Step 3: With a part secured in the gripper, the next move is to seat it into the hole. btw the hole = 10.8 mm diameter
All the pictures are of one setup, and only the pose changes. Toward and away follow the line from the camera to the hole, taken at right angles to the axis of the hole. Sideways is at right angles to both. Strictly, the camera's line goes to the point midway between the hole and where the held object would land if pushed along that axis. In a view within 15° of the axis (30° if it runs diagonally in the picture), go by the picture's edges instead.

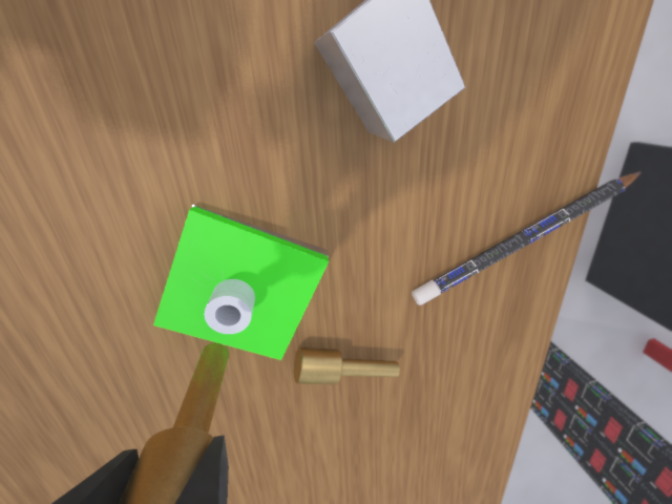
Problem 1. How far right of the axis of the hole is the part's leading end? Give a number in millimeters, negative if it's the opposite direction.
0
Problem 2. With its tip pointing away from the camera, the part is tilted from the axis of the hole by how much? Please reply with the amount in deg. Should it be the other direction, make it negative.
0.0
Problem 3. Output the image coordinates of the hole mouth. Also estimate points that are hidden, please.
[228, 315]
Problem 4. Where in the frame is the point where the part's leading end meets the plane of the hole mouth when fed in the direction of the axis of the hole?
[228, 315]
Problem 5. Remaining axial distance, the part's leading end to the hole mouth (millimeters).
25 mm

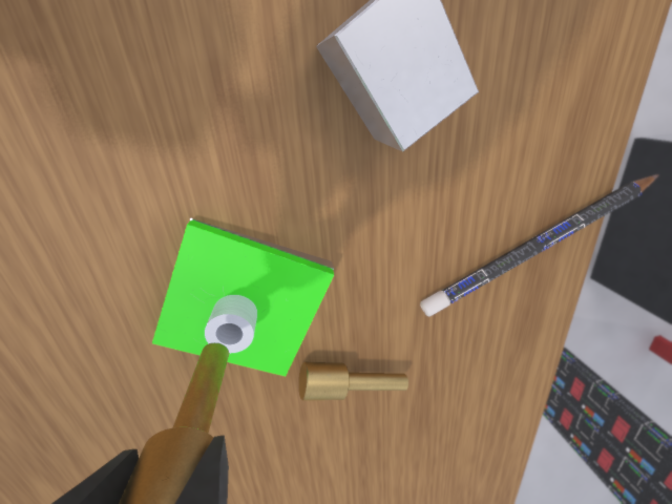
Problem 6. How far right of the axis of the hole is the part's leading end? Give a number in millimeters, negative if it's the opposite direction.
-3
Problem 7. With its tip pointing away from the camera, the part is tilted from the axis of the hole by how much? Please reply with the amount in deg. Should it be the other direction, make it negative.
-0.2
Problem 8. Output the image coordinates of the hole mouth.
[229, 334]
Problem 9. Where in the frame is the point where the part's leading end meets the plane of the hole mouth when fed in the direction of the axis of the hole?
[223, 327]
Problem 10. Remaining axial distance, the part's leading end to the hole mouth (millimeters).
16 mm

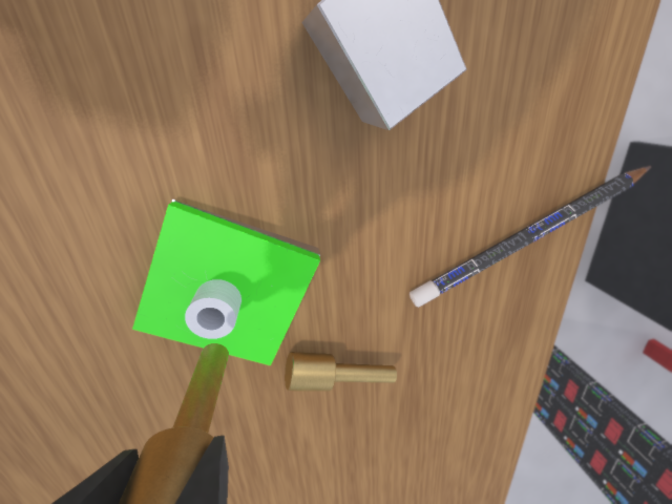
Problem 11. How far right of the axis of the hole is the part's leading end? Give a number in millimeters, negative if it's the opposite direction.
+6
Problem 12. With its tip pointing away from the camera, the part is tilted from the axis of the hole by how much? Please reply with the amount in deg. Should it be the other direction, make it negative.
+0.1
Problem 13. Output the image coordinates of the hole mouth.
[210, 318]
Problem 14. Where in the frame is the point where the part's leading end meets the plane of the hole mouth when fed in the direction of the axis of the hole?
[223, 328]
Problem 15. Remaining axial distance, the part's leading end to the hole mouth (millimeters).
16 mm

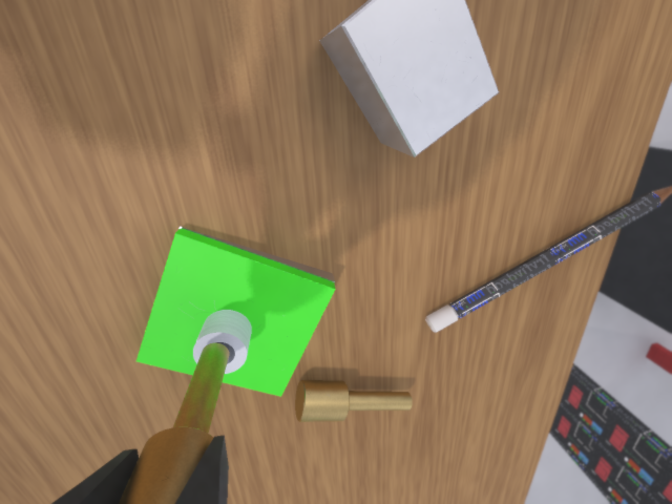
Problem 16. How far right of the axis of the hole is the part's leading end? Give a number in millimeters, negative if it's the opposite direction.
-2
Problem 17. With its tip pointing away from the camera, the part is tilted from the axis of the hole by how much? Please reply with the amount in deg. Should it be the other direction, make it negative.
-0.5
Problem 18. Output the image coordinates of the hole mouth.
[220, 353]
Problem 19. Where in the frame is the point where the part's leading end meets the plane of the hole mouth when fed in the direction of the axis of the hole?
[217, 349]
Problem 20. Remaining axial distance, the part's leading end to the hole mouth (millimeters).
3 mm

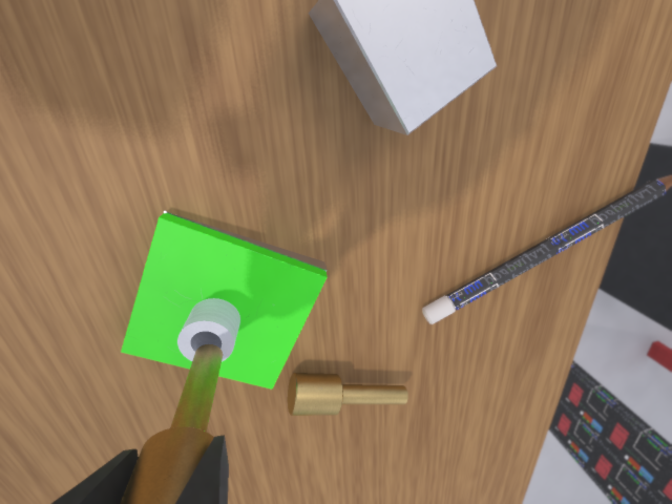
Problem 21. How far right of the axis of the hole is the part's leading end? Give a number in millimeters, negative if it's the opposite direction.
+2
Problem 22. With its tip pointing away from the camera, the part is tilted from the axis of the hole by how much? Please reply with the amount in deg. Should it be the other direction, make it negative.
+1.5
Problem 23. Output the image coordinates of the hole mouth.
[206, 343]
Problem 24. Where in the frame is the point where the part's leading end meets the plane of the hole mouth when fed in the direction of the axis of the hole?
[209, 353]
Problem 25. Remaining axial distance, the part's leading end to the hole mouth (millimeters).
1 mm

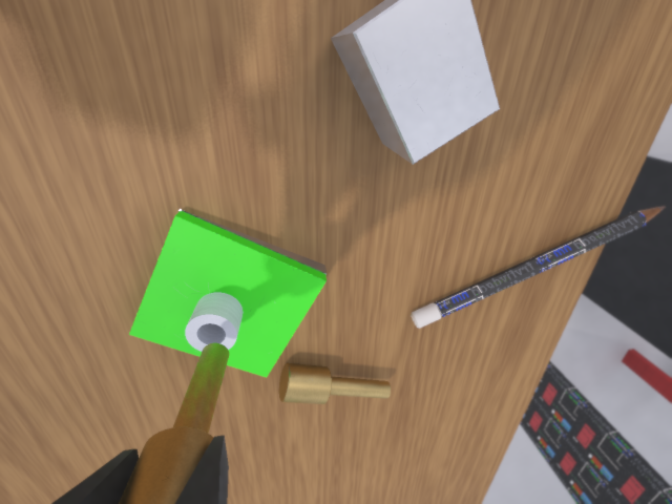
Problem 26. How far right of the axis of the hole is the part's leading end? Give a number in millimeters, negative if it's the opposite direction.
+4
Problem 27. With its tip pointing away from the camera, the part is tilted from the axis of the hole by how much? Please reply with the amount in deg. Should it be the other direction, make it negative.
+3.2
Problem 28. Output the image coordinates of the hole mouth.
[211, 334]
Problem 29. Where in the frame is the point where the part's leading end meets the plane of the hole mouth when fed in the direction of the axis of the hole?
[221, 334]
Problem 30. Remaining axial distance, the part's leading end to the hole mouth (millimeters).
11 mm

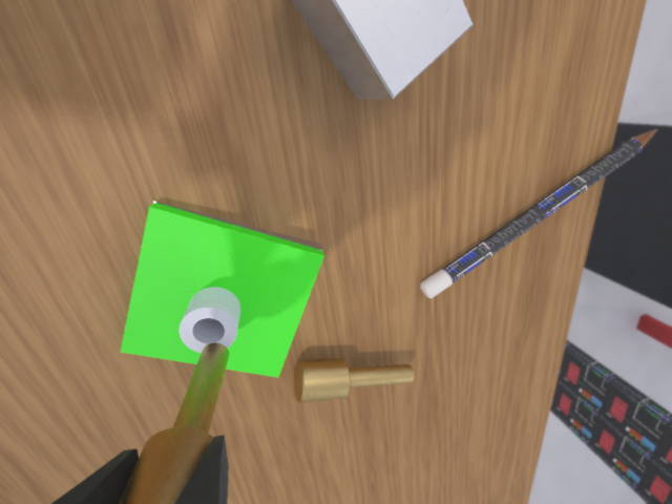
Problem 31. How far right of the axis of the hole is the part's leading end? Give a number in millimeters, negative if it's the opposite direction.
+4
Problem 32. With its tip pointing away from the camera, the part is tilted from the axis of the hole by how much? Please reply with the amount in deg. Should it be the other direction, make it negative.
-2.8
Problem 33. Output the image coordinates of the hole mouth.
[208, 331]
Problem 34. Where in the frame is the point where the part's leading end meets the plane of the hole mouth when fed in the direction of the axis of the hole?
[215, 352]
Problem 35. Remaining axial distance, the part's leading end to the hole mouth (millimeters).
0 mm

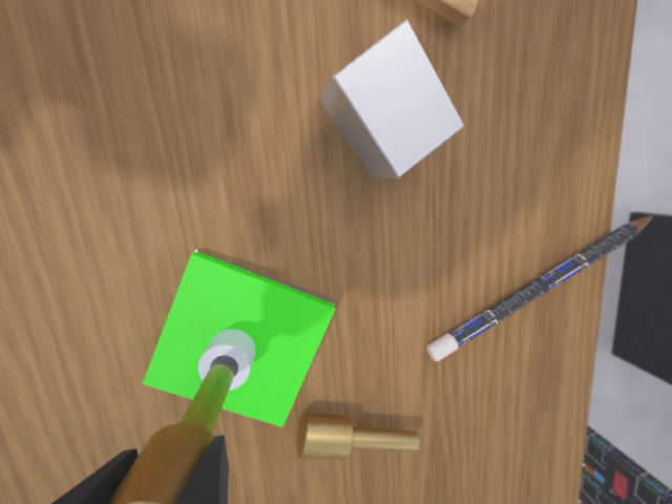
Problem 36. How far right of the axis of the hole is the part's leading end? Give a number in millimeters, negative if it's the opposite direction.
0
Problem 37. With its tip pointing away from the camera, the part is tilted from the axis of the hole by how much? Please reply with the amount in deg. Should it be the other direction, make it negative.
0.0
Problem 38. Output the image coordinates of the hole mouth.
[224, 368]
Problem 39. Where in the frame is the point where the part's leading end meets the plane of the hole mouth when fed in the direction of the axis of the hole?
[224, 368]
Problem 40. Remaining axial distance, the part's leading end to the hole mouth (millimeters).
6 mm
